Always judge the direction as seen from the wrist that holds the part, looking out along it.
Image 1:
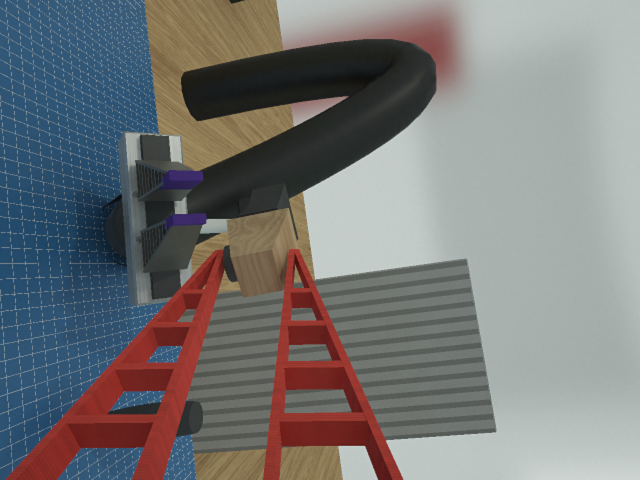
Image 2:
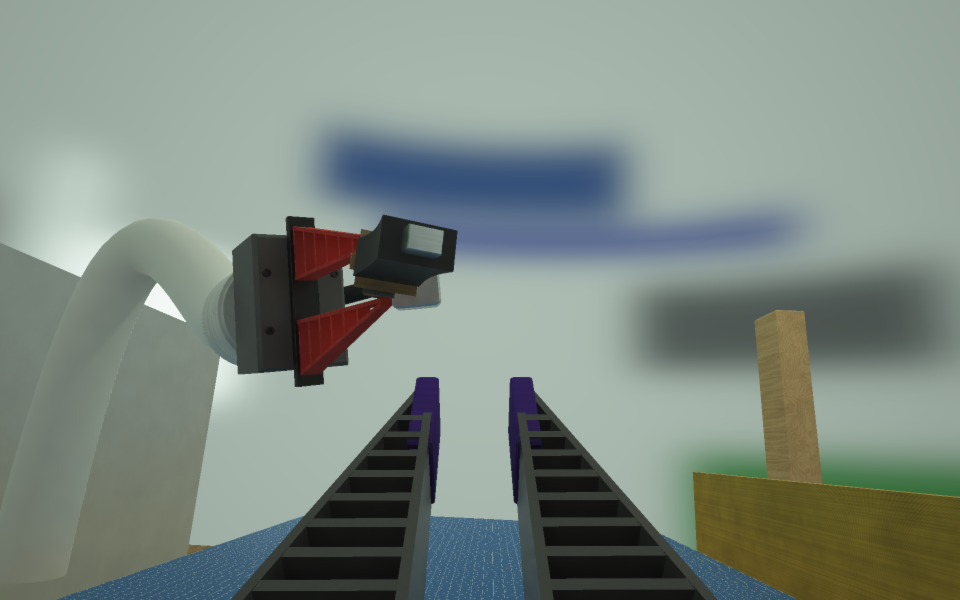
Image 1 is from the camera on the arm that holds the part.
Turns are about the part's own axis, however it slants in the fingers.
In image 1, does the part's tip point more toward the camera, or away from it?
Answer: Away

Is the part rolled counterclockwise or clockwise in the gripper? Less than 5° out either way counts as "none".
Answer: Counterclockwise

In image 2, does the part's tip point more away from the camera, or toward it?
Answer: Toward

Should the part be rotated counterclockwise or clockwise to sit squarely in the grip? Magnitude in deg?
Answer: Clockwise, 11°
